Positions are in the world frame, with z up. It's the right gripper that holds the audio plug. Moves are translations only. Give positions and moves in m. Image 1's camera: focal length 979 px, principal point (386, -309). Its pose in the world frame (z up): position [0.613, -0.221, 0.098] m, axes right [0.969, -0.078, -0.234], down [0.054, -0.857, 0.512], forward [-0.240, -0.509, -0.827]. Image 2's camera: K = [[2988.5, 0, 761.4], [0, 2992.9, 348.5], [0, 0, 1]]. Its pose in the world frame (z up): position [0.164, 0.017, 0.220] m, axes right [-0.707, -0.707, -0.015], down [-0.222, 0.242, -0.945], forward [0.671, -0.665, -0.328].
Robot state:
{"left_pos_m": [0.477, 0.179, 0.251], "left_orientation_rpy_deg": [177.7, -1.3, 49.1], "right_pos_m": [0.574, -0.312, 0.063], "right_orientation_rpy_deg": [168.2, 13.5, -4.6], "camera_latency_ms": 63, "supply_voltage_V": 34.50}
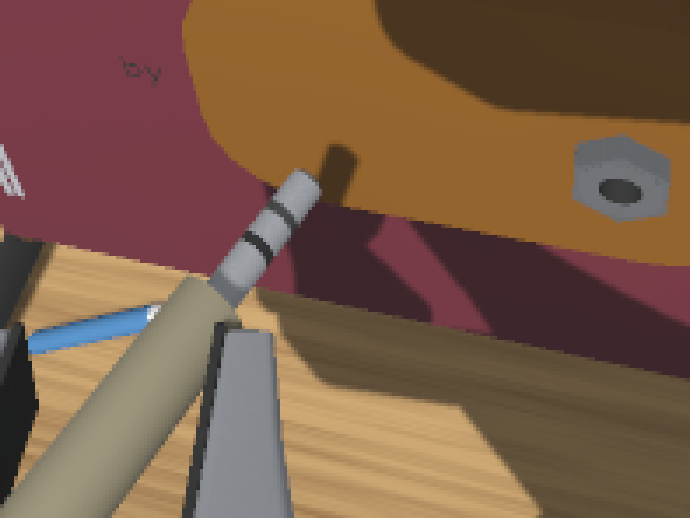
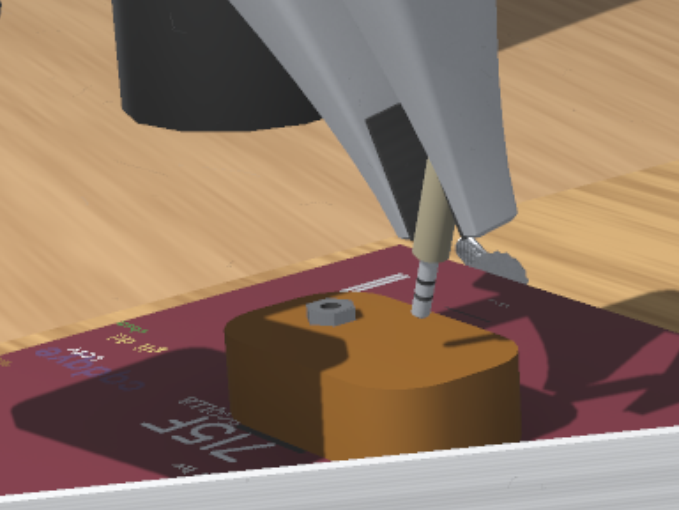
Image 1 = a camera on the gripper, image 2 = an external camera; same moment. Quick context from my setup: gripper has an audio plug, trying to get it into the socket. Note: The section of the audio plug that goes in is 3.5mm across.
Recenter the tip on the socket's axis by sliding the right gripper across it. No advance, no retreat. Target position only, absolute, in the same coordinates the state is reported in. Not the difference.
[0.604, -0.313, 0.063]
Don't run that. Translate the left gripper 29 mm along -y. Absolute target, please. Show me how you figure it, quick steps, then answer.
Now at [0.477, 0.179, 0.251]
Move by [0.000, -0.029, 0.000]
x: 0.477 + 0.000 = 0.477
y: 0.179 - 0.029 = 0.150
z: 0.251 + 0.000 = 0.251
Final answer: [0.477, 0.150, 0.251]
